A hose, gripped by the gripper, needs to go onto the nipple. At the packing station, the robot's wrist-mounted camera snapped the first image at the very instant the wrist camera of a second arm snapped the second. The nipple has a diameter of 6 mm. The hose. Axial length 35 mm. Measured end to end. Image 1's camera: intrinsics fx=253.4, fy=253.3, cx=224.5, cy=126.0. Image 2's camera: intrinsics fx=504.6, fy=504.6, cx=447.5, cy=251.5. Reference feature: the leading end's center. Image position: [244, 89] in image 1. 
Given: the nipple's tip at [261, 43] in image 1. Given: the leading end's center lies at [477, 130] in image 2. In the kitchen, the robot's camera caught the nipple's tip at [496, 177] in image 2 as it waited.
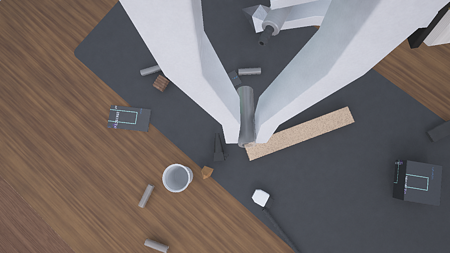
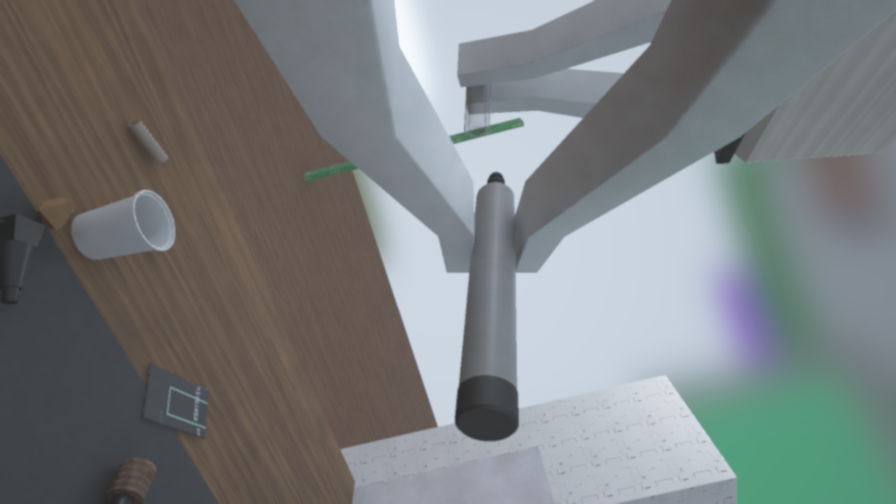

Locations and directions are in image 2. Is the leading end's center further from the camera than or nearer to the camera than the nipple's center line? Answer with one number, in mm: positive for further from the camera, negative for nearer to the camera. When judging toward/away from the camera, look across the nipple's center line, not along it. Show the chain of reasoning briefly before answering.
Image 2: leading end at [477, 130], nipple at [496, 177]
Image 1: leading end at [244, 89], nipple at [261, 43]
Let g be the gap along the axis, d the offset away from image 2's camera, and s the offset to the right in image 2
s ≈ -8.0 mm
In image 2 it looks 17.5 mm out along the axis: 0.51 g - 0.86 d - 0.04 s = 17.5
In image 1 it looks 27.8 mm out along the axis: 0.81 g + 0.23 d - 0.53 s = 27.8
Solving: g = 29.7 mm, d = -2.3 mm
=> -2.3
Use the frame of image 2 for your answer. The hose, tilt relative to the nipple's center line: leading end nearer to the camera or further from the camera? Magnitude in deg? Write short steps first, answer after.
Leading end at [477, 130]
20 mm back along its center line: [478, 87]
If it were straight, that would be at [479, 108]
The difference has a component of 23.3 px nearer to the camera
At about 2.42 px/mm, that's 23.3 / 2.42 = 9.6 mm
Its rear end leans asin(9.6 / 20) = 29° that way, so its leading end points further from the camera
=> 29° further
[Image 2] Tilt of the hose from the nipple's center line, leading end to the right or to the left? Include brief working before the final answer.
Leading end at [477, 130]
20 mm back along its center line: [478, 87]
If it were straight, that would be at [479, 108]
The difference has a component of 2.1 px to the left
At about 2.5 px/mm, that's 2.1 / 2.5 = 0.8 mm
Its rear end leans asin(0.8 / 20) = 2° that way, so its leading end points to the right
=> Right
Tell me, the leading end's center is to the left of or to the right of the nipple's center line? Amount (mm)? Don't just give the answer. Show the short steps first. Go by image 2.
Leading end at [477, 130], nipple at [496, 177]
Gap along the axis ≈ 29.7 mm
Pushed straight on, it lands at [472, 169]
Its miss has a component of 24.1 px to the left
Scale that way ≈ 3.0 px/mm
Offset = 24.1 / 3.0 = 8.0 mm
=> 8.0 mm left
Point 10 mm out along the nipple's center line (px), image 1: [254, 55]
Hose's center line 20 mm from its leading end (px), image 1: [246, 119]
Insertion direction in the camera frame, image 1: [0.47, -0.84, 0.27]
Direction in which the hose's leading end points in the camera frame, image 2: [-0.05, 0.93, -0.37]
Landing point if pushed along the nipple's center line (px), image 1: [265, 53]
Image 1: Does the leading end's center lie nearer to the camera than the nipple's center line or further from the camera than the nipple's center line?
Further
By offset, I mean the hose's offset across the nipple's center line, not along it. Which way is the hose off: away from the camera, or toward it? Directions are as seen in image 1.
away
